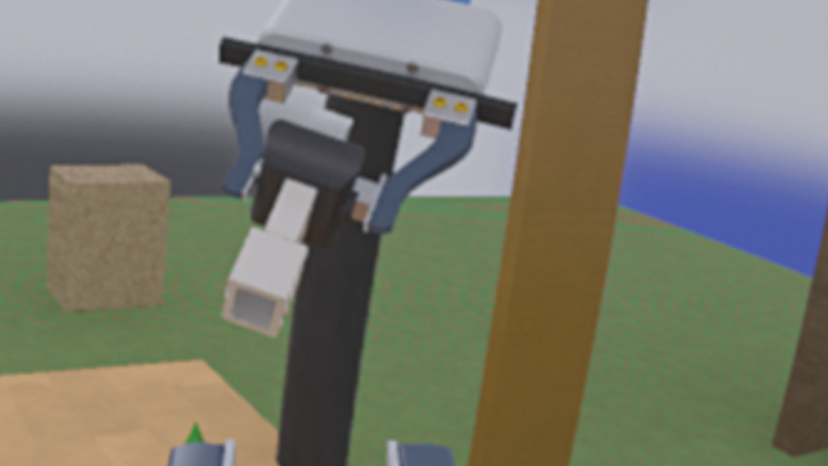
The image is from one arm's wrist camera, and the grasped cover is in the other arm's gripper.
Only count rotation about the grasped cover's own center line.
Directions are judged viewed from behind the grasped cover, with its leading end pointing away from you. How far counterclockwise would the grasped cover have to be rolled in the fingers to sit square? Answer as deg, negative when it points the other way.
-9
